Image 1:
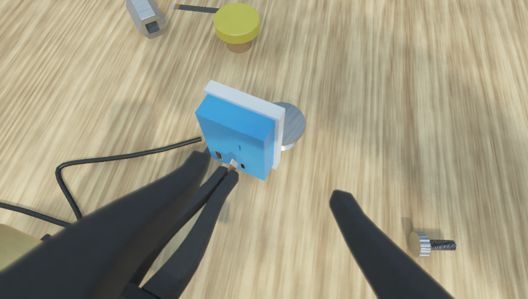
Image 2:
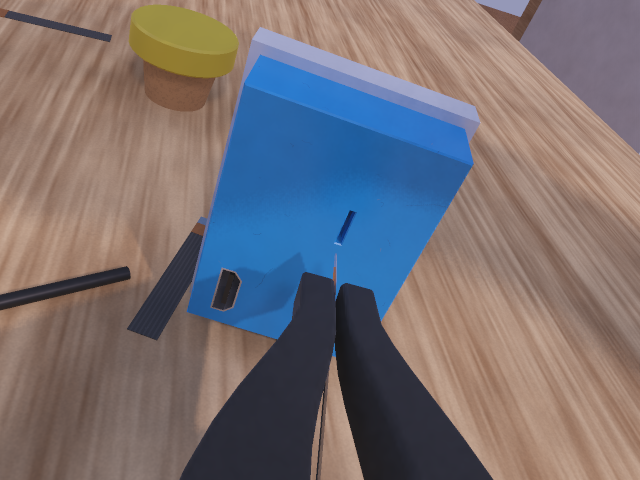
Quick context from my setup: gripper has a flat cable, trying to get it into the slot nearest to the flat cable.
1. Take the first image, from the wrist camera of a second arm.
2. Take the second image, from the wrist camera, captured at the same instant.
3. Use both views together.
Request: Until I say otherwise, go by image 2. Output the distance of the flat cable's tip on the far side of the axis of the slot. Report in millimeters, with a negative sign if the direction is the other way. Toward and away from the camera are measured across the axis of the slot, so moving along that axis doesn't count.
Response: +5.2

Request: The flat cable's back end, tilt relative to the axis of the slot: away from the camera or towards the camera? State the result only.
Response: Away

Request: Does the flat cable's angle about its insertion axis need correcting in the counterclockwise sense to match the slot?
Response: No.

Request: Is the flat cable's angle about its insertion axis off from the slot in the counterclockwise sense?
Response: Yes.

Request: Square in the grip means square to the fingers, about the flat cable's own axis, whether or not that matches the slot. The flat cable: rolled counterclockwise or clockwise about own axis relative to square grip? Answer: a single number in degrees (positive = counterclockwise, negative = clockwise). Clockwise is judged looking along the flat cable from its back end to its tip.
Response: +15

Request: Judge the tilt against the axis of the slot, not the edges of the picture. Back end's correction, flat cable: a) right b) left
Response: b

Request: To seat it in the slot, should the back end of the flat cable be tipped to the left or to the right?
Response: left
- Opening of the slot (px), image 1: [239, 148]
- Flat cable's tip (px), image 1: [235, 161]
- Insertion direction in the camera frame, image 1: [0.43, -0.81, 0.40]
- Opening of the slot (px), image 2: [345, 228]
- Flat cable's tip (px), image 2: [336, 266]
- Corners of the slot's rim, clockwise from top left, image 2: [349, 211], [355, 213], [340, 244], [335, 242]
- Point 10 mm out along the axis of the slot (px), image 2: [342, 254]
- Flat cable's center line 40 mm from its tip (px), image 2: [321, 434]
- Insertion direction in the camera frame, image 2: [0.10, -0.60, 0.79]
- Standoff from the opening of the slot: 8.1 mm
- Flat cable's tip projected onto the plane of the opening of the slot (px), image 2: [338, 245]
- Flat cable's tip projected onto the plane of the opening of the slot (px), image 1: [240, 152]

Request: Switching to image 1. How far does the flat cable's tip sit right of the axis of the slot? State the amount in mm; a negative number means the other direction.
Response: +1.8

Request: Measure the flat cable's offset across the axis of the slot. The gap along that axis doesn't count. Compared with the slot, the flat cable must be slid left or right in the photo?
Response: Left
